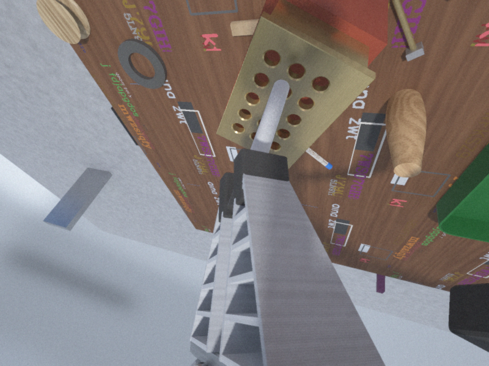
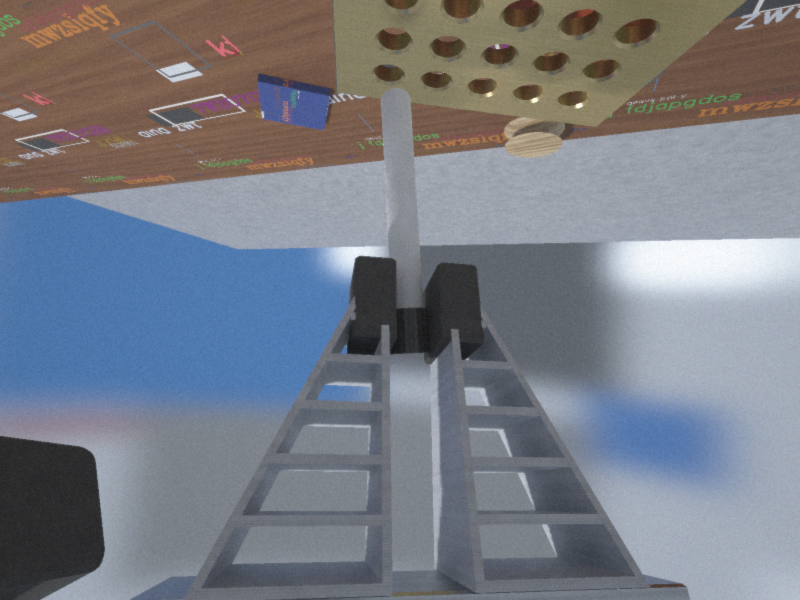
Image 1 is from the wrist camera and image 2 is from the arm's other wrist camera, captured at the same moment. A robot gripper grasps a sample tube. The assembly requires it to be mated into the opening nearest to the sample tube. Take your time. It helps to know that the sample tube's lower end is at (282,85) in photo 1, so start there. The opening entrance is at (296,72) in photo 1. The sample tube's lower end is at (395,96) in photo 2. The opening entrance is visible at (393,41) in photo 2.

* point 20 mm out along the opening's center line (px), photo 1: (288,94)
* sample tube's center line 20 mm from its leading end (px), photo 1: (272,114)
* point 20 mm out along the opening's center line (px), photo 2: (388,110)
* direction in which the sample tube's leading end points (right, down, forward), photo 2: [-0.05, -0.99, 0.14]
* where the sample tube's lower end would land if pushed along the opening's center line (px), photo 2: (398,53)
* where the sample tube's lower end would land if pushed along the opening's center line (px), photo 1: (287,71)

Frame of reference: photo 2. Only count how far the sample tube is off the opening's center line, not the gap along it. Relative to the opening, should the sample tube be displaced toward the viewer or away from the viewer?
Toward the viewer

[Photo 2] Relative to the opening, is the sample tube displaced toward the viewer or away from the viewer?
Away from the viewer

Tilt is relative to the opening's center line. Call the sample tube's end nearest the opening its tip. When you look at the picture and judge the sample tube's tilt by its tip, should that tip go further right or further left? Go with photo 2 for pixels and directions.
The tip should go further right.

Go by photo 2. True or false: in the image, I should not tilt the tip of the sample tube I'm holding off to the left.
True

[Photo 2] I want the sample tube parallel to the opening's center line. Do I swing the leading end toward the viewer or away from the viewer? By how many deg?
2° toward

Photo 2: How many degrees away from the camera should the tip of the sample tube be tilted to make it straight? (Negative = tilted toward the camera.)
-2°
